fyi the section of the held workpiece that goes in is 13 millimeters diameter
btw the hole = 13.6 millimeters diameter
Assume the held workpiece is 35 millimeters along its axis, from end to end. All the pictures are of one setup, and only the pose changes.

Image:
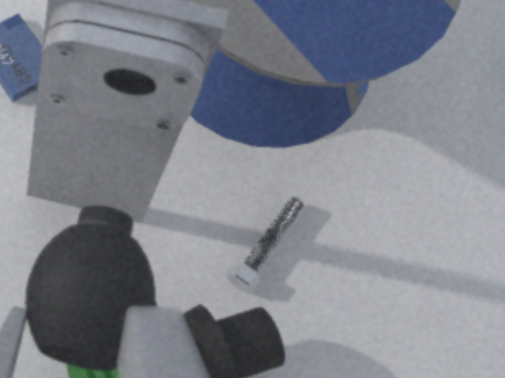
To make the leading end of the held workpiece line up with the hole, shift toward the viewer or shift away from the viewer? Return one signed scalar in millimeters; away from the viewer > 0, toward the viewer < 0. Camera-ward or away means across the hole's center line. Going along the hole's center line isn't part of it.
-3
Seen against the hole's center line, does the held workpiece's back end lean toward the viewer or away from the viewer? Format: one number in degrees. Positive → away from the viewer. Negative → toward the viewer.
0
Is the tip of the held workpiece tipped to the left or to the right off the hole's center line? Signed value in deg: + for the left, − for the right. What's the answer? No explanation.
1
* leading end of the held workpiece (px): (107, 215)
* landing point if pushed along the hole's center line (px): (135, 88)
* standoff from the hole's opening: 35 mm

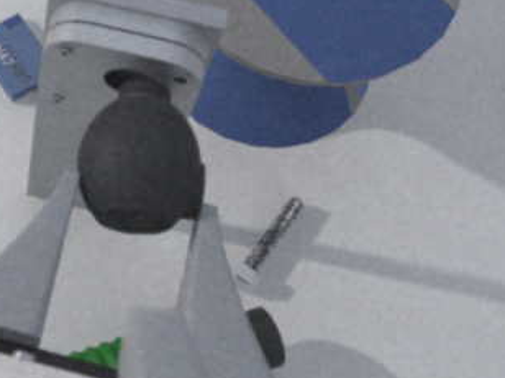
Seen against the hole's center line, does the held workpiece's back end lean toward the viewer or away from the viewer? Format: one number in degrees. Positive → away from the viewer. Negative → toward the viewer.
0
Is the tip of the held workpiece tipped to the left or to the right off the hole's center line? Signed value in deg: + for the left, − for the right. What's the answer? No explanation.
7
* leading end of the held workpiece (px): (144, 90)
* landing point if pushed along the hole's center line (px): (145, 86)
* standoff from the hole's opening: 1 mm

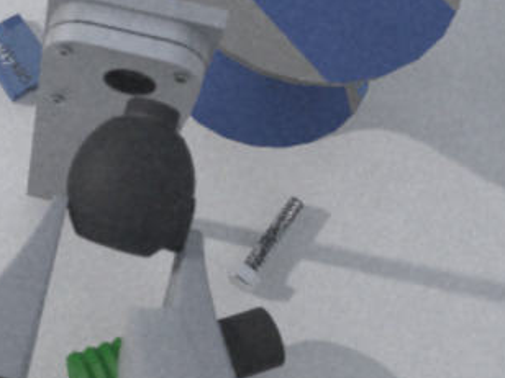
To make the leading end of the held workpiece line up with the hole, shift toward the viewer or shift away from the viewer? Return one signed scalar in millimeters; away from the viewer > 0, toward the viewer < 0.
8
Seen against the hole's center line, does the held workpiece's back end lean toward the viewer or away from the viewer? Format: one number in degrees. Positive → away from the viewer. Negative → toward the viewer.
13
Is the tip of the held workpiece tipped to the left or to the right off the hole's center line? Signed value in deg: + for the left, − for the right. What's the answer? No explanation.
-4
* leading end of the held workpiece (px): (154, 106)
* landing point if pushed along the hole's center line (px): (161, 73)
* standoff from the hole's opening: 9 mm

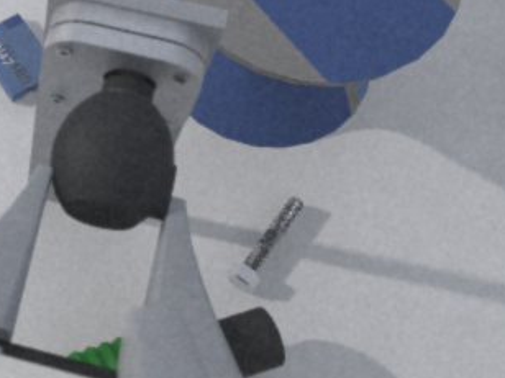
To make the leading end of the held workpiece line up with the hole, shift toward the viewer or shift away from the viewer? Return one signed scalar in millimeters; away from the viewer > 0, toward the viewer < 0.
0
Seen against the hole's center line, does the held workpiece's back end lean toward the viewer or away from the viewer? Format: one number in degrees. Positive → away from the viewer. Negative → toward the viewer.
0
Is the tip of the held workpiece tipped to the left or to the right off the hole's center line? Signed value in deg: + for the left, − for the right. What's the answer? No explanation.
0
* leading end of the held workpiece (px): (128, 87)
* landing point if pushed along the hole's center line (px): (129, 82)
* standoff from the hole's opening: 1 mm

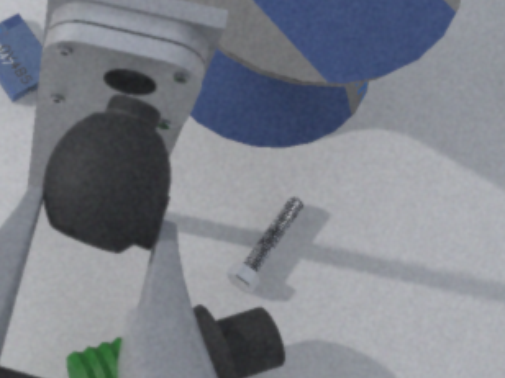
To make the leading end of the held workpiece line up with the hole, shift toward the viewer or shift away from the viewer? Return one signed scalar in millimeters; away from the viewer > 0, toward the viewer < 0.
5
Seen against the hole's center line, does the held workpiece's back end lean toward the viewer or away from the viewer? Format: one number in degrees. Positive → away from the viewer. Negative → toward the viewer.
11
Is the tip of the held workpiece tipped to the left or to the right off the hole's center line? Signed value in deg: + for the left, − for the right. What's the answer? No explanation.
-8
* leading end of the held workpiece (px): (136, 105)
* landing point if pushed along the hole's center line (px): (142, 75)
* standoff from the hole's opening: 8 mm

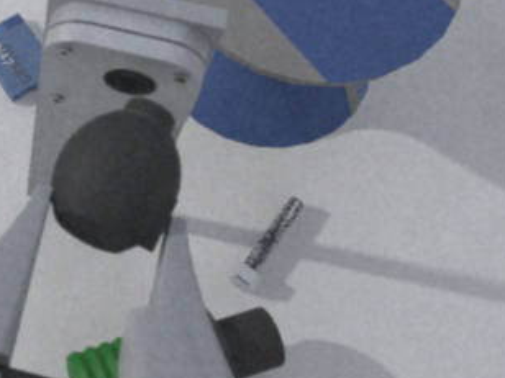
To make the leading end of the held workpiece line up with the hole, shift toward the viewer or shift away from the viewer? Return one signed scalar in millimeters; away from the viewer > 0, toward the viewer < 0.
3
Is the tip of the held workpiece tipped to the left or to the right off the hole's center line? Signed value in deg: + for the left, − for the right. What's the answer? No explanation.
-14
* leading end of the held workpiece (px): (151, 112)
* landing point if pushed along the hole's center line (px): (157, 83)
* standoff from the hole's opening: 8 mm

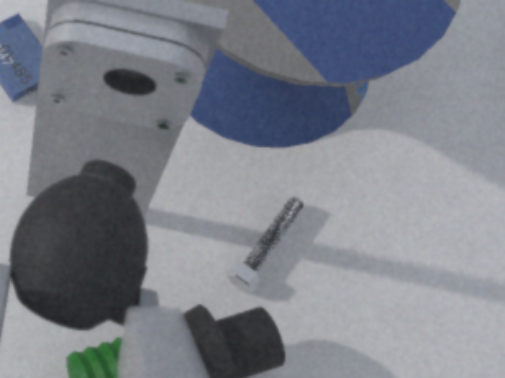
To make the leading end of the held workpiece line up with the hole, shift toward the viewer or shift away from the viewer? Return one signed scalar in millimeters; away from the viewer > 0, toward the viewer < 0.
11
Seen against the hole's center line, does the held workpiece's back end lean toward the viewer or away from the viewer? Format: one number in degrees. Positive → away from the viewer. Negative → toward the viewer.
-4
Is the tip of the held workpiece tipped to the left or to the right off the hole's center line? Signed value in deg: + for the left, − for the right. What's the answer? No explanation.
-8
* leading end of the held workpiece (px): (109, 175)
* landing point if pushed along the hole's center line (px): (135, 62)
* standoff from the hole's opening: 30 mm

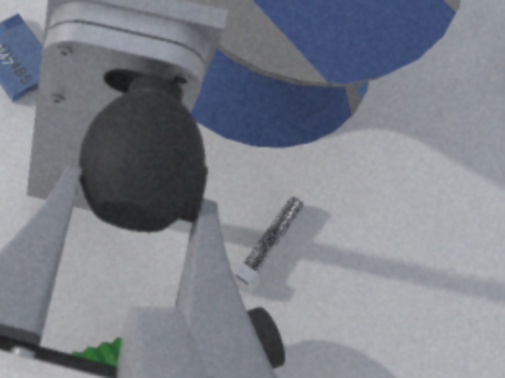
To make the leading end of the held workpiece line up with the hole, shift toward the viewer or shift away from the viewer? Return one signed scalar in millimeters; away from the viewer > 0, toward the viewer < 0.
3
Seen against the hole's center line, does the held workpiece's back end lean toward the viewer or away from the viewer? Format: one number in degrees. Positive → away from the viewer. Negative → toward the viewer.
0
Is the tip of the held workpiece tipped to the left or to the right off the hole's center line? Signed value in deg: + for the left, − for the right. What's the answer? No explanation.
0
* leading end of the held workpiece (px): (157, 88)
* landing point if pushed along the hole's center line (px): (158, 83)
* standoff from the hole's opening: 1 mm
